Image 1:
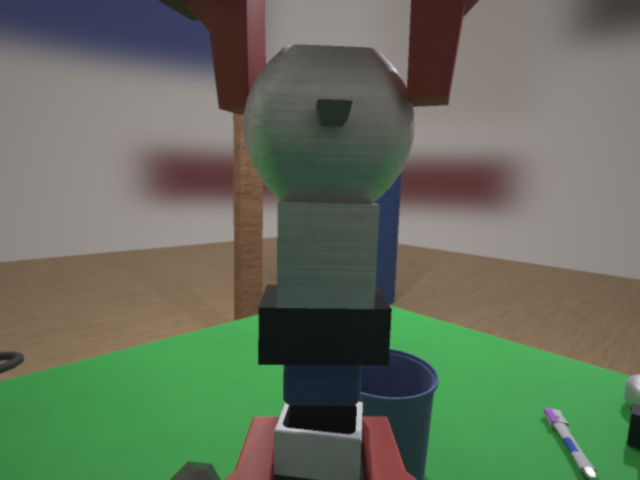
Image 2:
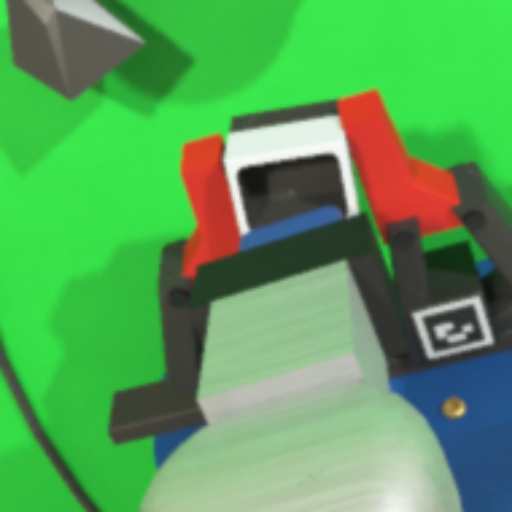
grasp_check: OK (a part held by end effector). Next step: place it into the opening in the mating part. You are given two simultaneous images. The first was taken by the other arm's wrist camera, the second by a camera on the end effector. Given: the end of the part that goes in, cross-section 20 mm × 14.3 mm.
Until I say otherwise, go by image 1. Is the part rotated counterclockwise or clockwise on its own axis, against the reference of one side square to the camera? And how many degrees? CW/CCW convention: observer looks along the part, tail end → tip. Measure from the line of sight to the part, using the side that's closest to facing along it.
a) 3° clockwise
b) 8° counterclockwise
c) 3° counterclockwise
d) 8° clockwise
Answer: c
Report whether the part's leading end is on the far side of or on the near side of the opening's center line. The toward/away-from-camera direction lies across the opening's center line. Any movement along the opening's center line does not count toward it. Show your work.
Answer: Image 1: tip at (320, 390), opening at (321, 414)
Image 2: tip at (299, 249), opening at (292, 192)
Let g be the gap along the axis, d the offset away from image 1's camera, and s the offset to the right in image 1
s ≈ -0.3 mm
In image 1 it looks 6.0 mm out along the axis: 0.83 g + 0.55 d = 6.0
In image 2 it looks 10.5 mm out along the axis: 0.45 g - 0.85 d - 0.27 s = 10.5
Solving: g = 11.4 mm, d = -6.2 mm
=> near side
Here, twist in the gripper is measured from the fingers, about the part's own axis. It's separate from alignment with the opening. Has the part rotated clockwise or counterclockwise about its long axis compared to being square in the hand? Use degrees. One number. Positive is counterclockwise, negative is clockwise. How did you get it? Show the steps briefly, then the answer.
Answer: Across its tip, its midline runs from (285, 390) to (355, 390)
Square in the fingers, that would run from (288, 384) to (354, 397)
So it's rolled about 21° counterclockwise
=> 21
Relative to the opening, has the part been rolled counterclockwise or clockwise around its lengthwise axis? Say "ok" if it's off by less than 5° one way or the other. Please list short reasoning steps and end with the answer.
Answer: Across its tip, its midline runs from (285, 390) to (355, 390)
Matched to the opening, that would run from (286, 387) to (355, 394)
So it's rolled about 10° counterclockwise
=> counterclockwise
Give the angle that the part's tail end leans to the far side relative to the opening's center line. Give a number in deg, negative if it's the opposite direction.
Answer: 0
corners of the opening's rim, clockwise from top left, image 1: (291, 397), (357, 403), (355, 435), (280, 427)
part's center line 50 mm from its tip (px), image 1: (326, 207)
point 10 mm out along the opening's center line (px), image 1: (322, 383)
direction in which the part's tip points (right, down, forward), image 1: [-0.03, 0.99, 0.15]
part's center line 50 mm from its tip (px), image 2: (299, 425)
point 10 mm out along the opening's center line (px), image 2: (292, 216)
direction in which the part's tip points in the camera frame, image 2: [0.01, -0.35, 0.94]
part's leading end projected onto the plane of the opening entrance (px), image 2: (300, 220)
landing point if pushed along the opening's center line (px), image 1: (319, 428)
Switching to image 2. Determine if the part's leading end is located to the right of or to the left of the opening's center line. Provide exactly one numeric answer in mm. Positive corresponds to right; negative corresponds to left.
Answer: 1.5
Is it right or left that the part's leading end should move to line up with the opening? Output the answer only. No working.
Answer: left
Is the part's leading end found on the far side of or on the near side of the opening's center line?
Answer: far side
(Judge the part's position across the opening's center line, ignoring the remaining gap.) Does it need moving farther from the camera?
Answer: No.
